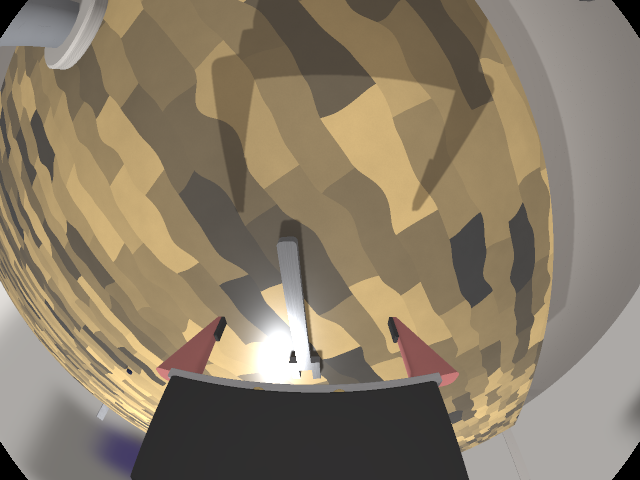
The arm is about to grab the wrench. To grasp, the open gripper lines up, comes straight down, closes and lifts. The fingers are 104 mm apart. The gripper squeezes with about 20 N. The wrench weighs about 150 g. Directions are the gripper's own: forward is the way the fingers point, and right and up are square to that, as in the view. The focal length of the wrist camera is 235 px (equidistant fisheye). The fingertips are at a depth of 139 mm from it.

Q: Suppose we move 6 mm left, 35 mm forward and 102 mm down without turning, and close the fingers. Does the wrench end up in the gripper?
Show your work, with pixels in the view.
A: Open fingertips: [255, 365] and [357, 367]
Their height above the table: 4 mm
Way in: clear.
The fingers overlap it by 3 mm from their tips.
Width at the pads: 28 mm
Once gripped, the pads press on it head-on.
Weight: about 150 g
Center of mass: [299, 331], 55 mm horizontally from the middle of where it's gripped
The pads can hold that.
Answer: Yes.
